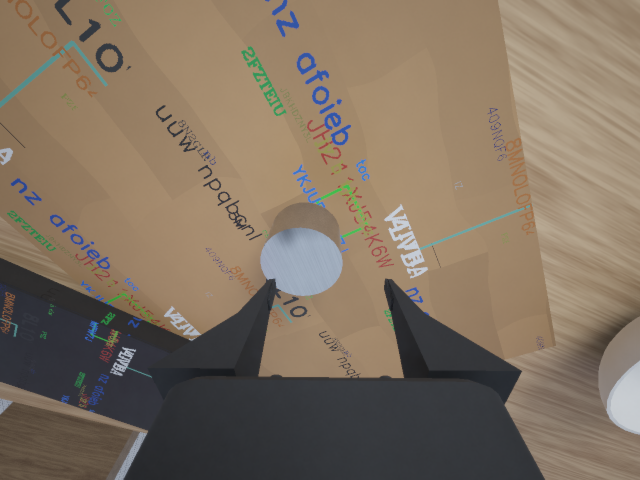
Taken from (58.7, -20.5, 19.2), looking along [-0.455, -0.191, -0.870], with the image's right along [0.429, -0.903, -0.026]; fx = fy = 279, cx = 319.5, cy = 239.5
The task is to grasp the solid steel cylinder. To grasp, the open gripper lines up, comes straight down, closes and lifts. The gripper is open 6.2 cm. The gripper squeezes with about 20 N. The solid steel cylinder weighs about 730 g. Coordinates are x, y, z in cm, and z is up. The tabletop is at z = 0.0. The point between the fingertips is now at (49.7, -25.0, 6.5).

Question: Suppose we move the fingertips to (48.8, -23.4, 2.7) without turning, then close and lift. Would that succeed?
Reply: Yes

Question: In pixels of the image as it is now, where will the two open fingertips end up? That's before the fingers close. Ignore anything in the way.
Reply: (258, 250) and (347, 249)

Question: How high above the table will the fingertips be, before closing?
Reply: 2.7 cm

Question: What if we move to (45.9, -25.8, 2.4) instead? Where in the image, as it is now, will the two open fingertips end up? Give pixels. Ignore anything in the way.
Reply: (276, 289) and (357, 288)

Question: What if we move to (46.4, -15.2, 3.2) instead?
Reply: (130, 234) and (221, 233)

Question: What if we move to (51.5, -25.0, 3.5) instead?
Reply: (293, 234) and (391, 233)

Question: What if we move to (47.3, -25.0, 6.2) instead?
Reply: (263, 307) and (362, 307)
